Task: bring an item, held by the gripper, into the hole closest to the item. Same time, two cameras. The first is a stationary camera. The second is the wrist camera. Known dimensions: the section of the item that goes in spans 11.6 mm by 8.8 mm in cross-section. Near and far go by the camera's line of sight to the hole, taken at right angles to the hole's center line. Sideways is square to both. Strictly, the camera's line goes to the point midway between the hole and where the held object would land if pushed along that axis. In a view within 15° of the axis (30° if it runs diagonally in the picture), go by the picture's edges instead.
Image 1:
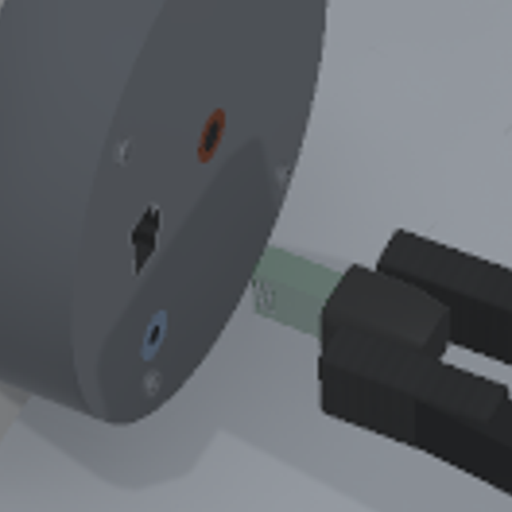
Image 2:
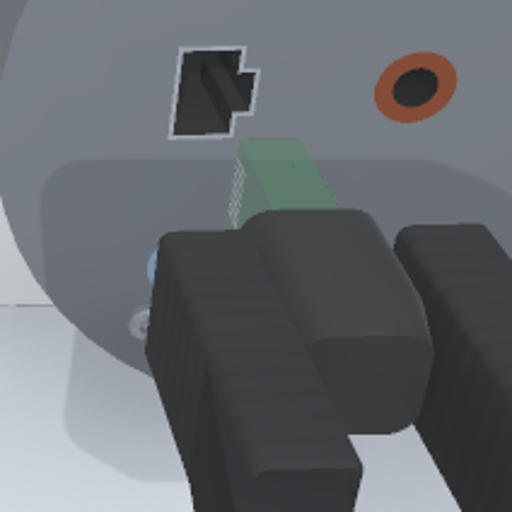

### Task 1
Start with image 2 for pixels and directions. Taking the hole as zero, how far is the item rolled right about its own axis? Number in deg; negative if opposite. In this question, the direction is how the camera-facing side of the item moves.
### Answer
0.0

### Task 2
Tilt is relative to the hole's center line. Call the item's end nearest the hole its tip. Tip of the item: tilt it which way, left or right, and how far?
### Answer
1.6° to the left

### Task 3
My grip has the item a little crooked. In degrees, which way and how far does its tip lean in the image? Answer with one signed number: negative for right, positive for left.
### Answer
-1.6°

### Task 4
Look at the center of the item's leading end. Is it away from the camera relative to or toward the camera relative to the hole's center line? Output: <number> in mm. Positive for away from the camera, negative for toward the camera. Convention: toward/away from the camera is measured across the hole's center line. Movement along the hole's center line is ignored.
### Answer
-1.6

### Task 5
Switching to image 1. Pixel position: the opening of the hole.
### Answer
[143, 240]

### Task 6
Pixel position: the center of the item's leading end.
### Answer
[261, 278]

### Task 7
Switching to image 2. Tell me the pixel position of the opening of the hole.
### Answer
[206, 93]

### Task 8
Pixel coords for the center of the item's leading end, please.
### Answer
[261, 182]

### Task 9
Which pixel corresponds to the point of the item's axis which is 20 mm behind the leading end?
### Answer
[314, 291]

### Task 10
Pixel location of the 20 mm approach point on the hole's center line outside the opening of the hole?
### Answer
[251, 177]

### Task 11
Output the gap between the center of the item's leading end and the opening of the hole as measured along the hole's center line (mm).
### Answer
23.6

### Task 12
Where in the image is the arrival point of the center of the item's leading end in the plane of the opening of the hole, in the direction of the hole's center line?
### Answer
[207, 81]

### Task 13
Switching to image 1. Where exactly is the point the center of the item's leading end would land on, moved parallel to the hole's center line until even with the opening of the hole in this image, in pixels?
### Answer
[142, 234]
